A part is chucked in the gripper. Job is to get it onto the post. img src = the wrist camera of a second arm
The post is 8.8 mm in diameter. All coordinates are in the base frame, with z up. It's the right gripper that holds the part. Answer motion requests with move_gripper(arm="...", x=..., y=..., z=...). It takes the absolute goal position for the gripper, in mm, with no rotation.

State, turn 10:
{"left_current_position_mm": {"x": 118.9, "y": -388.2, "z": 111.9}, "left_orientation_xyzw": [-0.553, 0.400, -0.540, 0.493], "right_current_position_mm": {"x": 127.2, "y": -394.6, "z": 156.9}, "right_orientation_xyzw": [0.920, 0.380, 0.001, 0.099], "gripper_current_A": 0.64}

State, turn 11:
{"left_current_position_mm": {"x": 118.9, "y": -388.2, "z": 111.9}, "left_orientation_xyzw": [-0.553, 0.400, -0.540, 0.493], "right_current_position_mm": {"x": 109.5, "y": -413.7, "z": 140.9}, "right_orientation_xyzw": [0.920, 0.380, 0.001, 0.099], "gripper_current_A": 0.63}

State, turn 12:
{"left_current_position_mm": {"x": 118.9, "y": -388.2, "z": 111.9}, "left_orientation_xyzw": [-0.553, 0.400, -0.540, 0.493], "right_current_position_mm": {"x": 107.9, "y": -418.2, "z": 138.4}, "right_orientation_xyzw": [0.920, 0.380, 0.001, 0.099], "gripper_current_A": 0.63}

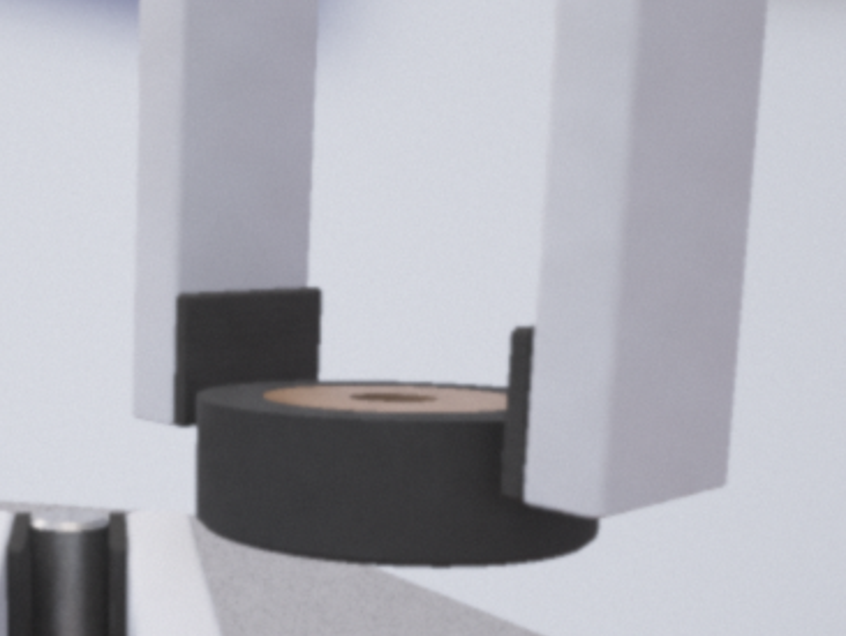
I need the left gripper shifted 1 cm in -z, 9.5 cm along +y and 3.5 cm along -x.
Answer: move_gripper(arm="left", x=83.9, y=-293.2, z=101.9)
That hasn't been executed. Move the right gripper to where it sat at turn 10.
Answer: move_gripper(arm="right", x=127.2, y=-394.6, z=156.9)
